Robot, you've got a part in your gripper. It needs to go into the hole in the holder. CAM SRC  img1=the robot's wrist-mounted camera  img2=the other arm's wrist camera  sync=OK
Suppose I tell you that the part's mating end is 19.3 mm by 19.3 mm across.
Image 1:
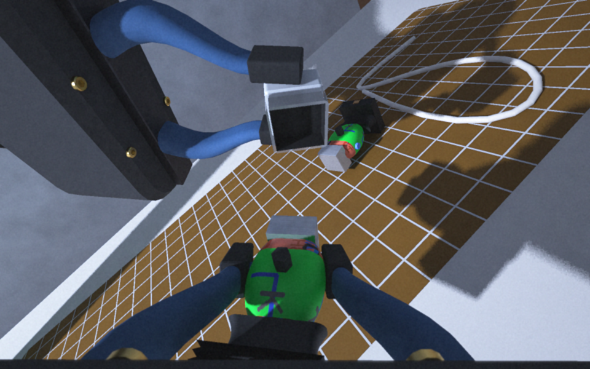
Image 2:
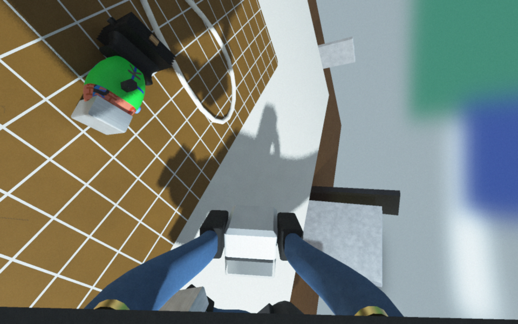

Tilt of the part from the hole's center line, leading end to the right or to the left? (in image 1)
Right
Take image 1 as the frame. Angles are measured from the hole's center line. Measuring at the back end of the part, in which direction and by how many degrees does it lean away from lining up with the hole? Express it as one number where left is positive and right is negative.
+13°
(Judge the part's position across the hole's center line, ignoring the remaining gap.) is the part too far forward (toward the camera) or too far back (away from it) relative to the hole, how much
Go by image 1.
too far back, 36 mm
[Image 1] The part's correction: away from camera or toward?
Toward the camera.
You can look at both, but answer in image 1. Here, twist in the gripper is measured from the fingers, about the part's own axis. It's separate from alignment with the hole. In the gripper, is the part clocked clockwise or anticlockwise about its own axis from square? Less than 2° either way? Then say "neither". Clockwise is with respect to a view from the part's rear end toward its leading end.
Anticlockwise
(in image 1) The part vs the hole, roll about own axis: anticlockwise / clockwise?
Anticlockwise
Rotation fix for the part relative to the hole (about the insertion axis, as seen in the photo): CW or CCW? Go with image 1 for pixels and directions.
CW
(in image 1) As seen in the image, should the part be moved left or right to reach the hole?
Right
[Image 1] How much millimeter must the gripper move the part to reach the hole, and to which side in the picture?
7 mm to the right
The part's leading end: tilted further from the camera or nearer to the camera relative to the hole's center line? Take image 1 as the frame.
Further
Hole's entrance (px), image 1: [299, 129]
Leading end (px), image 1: [296, 231]
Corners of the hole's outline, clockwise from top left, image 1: [268, 110], [325, 103], [324, 145], [276, 151]
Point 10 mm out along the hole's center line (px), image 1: [302, 147]
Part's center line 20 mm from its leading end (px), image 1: [288, 270]
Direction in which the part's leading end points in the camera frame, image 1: [0.14, -0.59, 0.80]
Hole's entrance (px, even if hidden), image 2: [251, 258]
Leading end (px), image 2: [179, 300]
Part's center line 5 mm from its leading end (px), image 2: [181, 309]
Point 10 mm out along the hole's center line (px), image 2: [251, 273]
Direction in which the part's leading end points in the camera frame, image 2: [-0.24, -0.97, -0.07]
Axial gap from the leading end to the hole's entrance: 24 mm
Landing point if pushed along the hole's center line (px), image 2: [174, 263]
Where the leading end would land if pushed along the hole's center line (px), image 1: [291, 187]
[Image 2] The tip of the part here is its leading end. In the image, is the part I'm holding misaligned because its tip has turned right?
No
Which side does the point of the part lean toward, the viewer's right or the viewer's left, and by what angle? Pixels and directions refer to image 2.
The viewer's left, 12°
